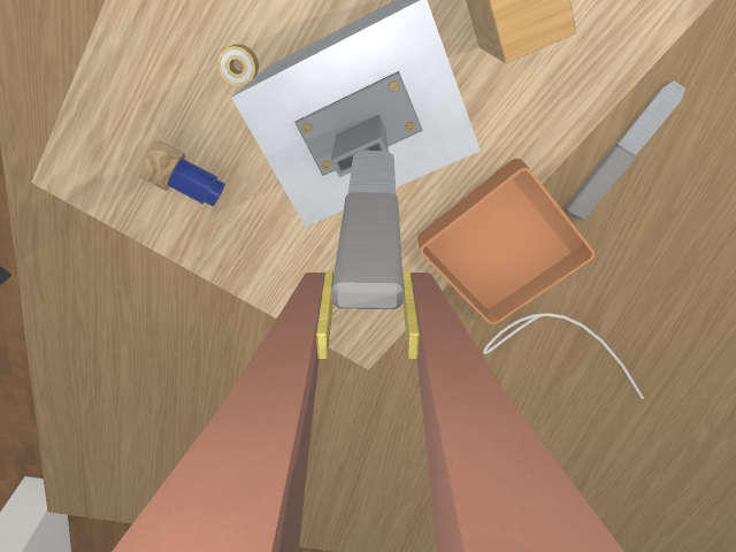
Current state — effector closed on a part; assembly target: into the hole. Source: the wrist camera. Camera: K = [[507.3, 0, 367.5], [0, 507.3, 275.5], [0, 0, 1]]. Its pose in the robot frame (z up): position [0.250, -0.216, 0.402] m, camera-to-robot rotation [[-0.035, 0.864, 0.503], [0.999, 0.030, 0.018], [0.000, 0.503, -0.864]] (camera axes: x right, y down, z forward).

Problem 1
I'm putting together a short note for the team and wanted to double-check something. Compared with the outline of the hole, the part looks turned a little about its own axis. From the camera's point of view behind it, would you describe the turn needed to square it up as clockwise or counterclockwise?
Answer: Counterclockwise
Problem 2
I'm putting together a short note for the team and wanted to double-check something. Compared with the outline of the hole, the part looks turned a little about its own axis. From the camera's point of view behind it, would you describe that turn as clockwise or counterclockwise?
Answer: Clockwise
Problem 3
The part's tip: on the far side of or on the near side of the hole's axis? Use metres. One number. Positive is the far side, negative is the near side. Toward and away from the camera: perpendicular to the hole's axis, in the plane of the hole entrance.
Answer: -0.0035
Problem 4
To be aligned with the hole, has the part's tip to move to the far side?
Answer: yes
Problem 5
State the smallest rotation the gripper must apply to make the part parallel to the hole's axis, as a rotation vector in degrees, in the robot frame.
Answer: [-1, -3, 0]
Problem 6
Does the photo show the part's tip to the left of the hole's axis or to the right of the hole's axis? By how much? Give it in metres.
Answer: right, 0.0070 m
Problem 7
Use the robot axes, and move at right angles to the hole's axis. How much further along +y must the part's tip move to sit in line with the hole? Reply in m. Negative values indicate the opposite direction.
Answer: -0.0069
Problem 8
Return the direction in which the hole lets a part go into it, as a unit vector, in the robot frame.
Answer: [0.00, 0.00, -1.00]
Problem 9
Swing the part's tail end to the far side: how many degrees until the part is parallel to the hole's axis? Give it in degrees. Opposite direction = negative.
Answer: -2.8
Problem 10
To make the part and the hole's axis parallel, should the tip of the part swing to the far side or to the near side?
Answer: far side
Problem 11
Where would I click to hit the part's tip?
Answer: (373, 151)
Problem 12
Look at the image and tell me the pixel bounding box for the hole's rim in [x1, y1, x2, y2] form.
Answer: [337, 144, 382, 171]
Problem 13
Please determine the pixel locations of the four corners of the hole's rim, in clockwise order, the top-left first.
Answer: (337, 163), (378, 144), (382, 152), (341, 171)
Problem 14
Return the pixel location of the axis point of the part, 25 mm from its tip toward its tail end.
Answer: (373, 170)
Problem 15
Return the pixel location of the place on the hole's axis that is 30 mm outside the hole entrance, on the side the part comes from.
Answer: (358, 178)
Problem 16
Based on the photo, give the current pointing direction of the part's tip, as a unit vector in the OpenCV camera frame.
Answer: [0.03, -0.54, 0.84]
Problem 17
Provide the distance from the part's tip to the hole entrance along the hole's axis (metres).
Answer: 0.0003 m
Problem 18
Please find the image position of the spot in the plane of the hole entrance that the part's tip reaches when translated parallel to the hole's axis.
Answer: (373, 151)
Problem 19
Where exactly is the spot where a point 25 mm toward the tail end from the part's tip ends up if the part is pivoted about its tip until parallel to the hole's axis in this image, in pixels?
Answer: (374, 167)
